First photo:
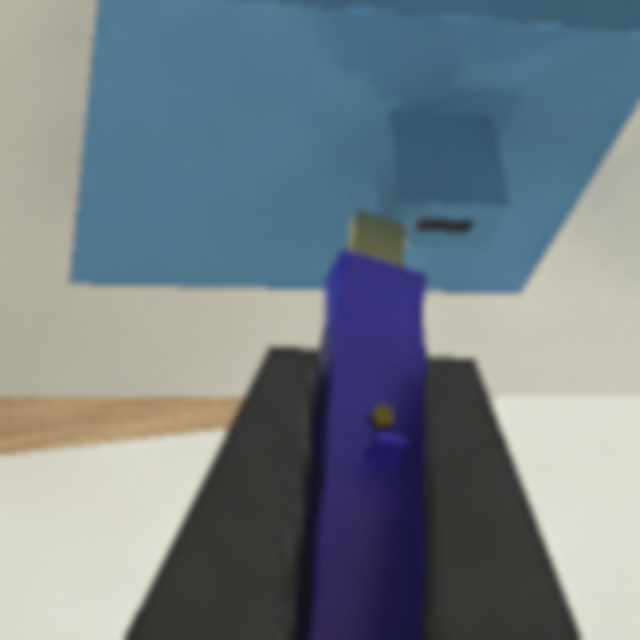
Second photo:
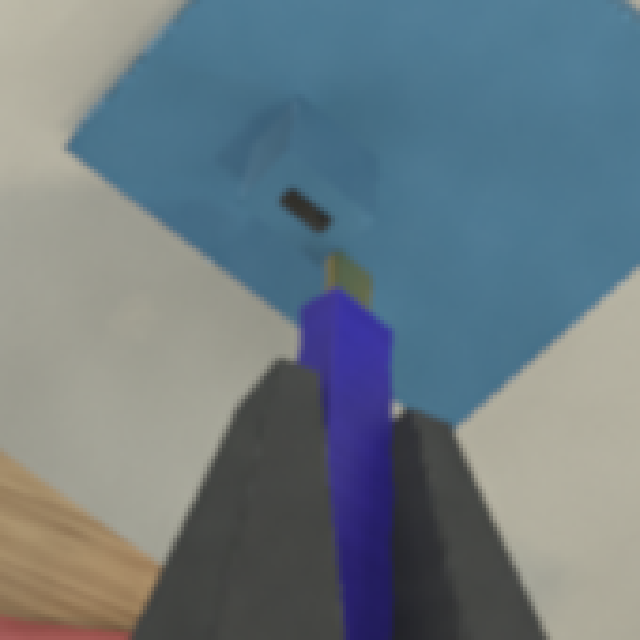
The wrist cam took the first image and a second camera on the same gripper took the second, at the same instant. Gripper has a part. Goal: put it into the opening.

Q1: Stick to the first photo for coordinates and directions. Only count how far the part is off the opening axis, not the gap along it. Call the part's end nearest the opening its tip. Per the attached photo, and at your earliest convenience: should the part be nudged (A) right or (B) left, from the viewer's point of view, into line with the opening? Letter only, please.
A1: A
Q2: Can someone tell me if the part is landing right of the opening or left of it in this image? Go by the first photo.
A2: It's landing left of it.
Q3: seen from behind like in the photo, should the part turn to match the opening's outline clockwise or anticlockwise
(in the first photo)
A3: anticlockwise
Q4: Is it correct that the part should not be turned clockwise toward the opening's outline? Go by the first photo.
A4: Yes
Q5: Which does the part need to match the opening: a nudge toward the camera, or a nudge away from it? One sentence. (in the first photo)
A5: It needs a nudge away from the camera.
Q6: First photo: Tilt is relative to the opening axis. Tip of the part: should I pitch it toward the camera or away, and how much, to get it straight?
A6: Toward, 10°
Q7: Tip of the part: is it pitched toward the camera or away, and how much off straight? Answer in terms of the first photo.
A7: Away, 10°
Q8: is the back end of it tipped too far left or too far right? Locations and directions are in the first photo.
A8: left
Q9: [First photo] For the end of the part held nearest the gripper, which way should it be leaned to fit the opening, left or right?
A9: right
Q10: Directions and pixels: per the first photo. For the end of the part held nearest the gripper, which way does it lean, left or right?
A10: left
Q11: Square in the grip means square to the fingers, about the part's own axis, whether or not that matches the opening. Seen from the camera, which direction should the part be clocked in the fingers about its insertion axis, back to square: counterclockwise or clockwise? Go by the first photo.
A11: counterclockwise
